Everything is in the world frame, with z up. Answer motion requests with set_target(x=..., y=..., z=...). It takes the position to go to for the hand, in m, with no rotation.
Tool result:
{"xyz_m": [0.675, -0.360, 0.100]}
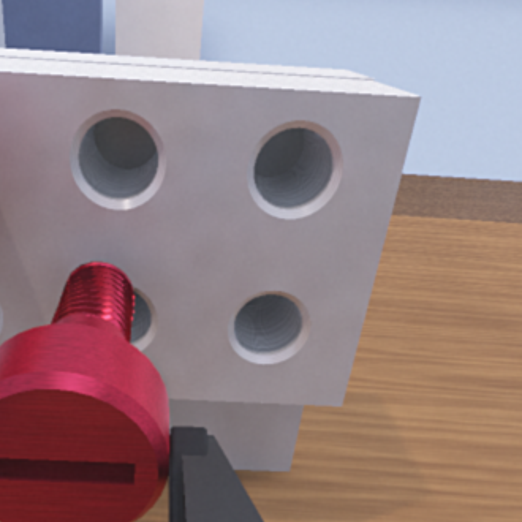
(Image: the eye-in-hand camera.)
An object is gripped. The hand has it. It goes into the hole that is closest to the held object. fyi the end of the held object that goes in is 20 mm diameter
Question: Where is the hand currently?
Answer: [0.675, -0.360, 0.100]
